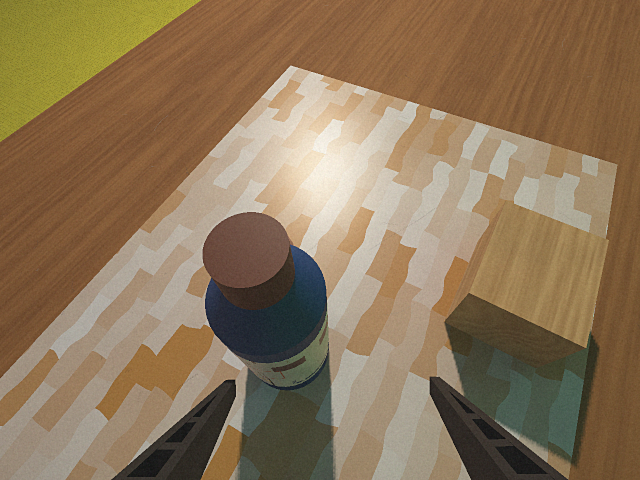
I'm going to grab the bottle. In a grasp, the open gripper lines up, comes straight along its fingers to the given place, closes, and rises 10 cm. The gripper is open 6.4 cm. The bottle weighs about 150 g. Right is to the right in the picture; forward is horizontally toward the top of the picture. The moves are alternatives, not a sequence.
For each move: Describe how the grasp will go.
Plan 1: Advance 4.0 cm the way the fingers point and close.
A finger hits the bottle on the way in.
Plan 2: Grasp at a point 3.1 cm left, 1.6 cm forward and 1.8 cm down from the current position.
It slips out as the fingers close.
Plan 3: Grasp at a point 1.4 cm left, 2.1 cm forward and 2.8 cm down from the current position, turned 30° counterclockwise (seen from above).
It slips out as the fingers close.
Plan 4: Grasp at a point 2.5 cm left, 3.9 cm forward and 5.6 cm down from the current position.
It's held firmly, and lifts cleanly.
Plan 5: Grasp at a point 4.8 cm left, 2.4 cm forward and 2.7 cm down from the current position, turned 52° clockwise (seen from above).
It slips out as the fingers close.
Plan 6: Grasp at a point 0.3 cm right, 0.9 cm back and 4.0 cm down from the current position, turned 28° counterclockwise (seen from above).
The fingers miss it, and close on air.
